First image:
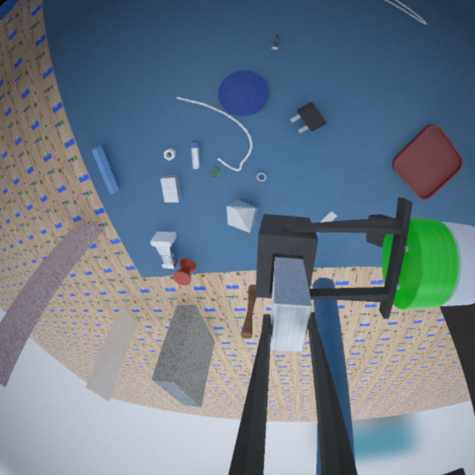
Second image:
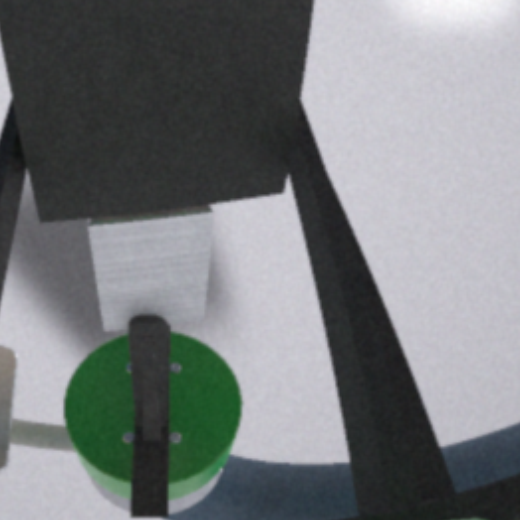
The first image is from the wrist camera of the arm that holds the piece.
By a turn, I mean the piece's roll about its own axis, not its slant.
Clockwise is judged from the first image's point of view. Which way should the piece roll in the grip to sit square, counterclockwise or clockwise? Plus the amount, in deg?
8° counterclockwise
